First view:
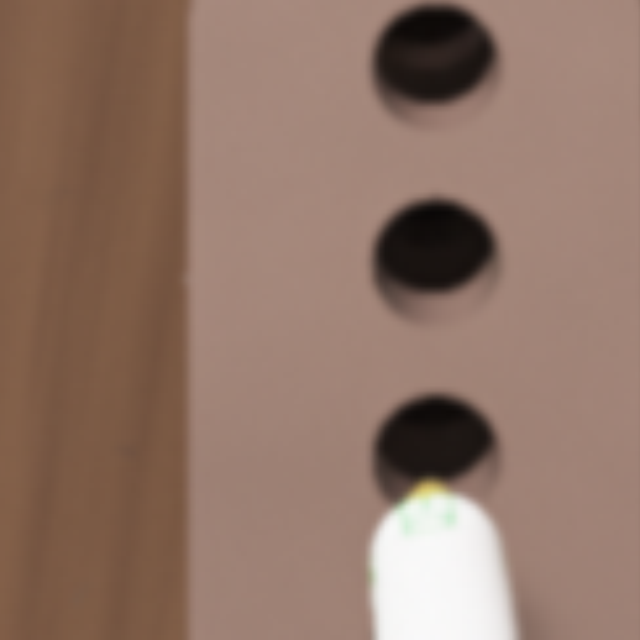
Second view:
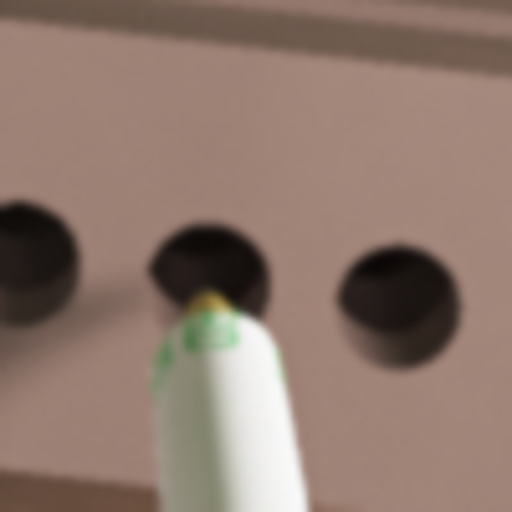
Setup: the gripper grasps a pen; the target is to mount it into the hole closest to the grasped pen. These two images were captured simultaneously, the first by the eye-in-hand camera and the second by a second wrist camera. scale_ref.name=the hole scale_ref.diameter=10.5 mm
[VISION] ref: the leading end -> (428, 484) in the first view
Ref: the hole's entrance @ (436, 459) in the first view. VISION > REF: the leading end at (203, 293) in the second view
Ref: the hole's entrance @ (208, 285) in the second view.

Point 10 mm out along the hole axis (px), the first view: (439, 510)
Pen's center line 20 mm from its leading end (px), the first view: (441, 590)
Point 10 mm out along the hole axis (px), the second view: (212, 333)
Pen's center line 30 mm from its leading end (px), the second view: (226, 467)
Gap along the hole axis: 3.7 mm
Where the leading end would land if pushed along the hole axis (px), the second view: (202, 276)
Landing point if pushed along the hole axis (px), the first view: (427, 466)
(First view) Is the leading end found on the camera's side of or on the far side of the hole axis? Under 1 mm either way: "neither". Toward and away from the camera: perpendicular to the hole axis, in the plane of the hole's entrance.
neither
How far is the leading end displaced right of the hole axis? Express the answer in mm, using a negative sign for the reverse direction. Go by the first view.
-0.7
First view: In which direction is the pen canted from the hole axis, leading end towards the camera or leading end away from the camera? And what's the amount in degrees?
Away, 1 deg
